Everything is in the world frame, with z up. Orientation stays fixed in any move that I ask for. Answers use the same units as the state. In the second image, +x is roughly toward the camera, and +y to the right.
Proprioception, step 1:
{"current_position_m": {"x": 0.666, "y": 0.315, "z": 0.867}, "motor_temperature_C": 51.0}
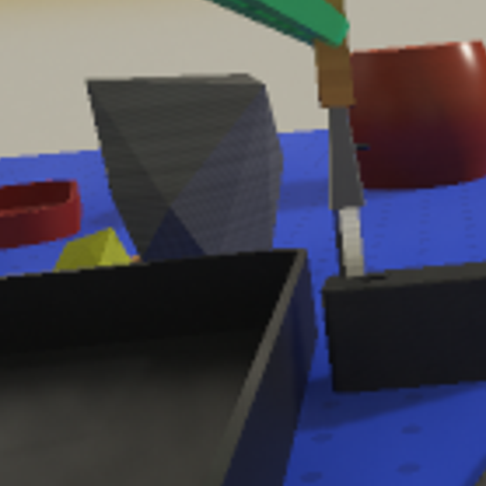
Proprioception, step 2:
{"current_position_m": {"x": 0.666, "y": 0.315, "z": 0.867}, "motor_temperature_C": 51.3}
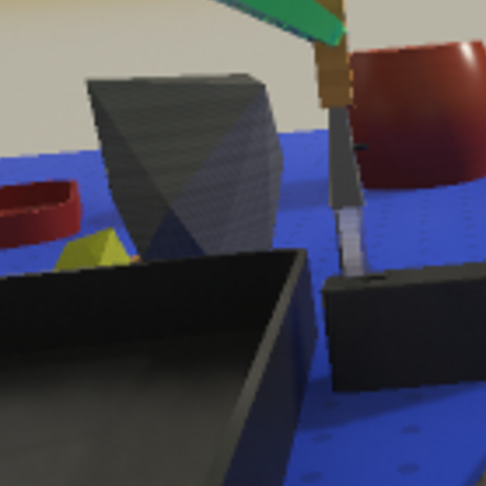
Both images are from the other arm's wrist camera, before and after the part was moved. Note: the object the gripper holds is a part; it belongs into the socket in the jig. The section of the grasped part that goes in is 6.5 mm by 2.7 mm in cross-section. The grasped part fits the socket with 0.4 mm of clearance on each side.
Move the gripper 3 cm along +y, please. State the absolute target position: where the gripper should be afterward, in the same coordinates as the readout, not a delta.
{"x": 0.666, "y": 0.345, "z": 0.867}
